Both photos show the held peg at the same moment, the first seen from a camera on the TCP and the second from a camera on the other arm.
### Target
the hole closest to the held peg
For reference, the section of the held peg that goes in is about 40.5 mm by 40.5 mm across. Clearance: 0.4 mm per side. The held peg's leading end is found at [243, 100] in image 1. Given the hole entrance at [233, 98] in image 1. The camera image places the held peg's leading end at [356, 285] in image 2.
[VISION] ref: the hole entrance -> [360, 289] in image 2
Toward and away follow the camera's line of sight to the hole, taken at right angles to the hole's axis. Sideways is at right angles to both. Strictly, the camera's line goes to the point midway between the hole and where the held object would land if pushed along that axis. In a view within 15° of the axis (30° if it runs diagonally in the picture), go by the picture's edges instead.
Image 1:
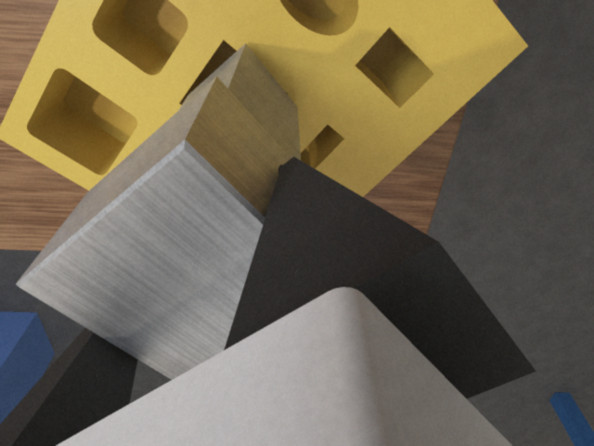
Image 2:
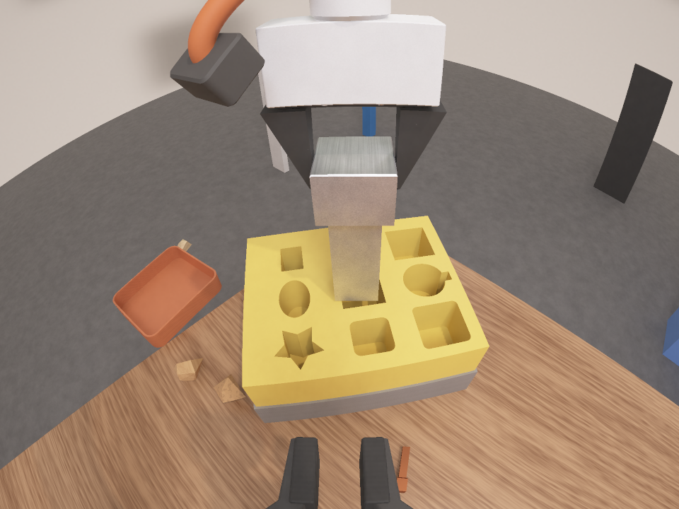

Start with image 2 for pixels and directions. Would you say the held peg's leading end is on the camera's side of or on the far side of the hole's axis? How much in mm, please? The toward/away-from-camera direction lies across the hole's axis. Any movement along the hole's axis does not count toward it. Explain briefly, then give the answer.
Image 2: tip at [356, 285], hole at [360, 289]
Image 1: tip at [243, 100], hole at [233, 98]
Let g be the gap along the axis, d the offset away from image 2's camera, and s the offset to the right in image 2
s ≈ -4.0 mm
In image 2 it looks 3.9 mm out along the axis: 0.63 g + 0.78 d + 0.01 s = 3.9
In image 1 it looks 5.2 mm across the axis (right is positive): 0.88 d - 0.47 s = 5.2
Solving: g = 1.6 mm, d = 3.8 mm
Answer: 3.8 mm to the far side
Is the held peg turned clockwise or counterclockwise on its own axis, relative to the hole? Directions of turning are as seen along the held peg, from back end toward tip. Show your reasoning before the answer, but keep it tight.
Across its tip, its midline runs from [337, 284] to [376, 285]
Matched to the hole, that would run from [337, 287] to [375, 282]
So it's rolled about 11° clockwise
Answer: Clockwise
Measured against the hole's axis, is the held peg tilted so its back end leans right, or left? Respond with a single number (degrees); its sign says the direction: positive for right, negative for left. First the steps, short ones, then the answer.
Tip at [356, 285]
50 mm back along its center line: [356, 248]
If it were straight, that would be at [356, 248]
The difference has a component of 0.3 px left
At about 1.14 px/mm, that's 0.3 / 1.14 = 0.3 mm
Its back end leans asin(0.3 / 50) = 0° that way
Answer: 0
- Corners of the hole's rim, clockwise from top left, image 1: [223, 39], [288, 94], [242, 149], [179, 103]
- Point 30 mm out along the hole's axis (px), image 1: [226, 119]
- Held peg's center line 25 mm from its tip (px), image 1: [239, 117]
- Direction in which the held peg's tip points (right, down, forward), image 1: [-0.02, -0.57, 0.82]
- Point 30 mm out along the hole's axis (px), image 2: [361, 268]
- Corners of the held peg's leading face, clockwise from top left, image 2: [338, 270], [375, 270], [376, 300], [336, 300]
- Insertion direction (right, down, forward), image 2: [0.04, 0.70, 0.71]
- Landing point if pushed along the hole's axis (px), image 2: [356, 286]
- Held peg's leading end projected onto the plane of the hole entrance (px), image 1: [243, 99]
